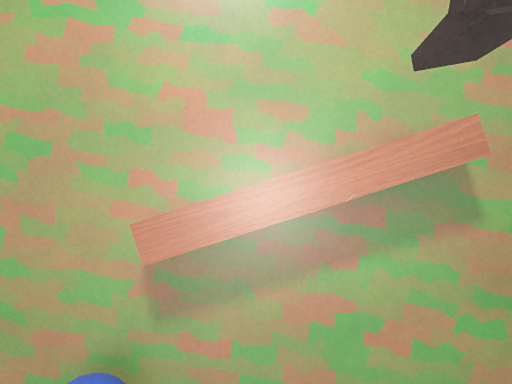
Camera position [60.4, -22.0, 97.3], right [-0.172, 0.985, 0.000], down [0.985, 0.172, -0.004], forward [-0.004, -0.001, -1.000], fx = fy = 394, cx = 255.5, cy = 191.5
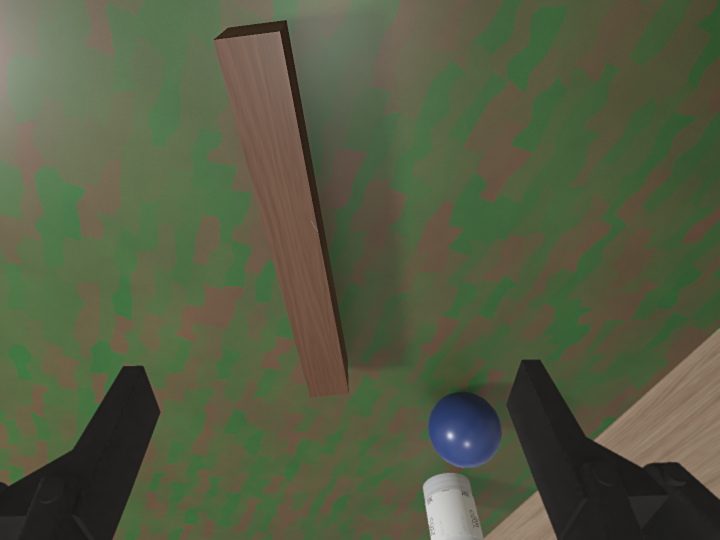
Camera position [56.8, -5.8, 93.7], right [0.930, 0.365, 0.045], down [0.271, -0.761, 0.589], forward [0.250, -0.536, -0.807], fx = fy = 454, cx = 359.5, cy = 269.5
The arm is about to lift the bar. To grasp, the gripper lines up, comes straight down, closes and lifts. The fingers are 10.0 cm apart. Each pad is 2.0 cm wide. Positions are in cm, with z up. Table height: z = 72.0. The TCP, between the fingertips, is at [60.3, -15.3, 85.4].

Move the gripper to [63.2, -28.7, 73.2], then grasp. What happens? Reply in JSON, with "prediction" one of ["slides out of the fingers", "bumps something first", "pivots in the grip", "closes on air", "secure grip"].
{"prediction": "secure grip"}
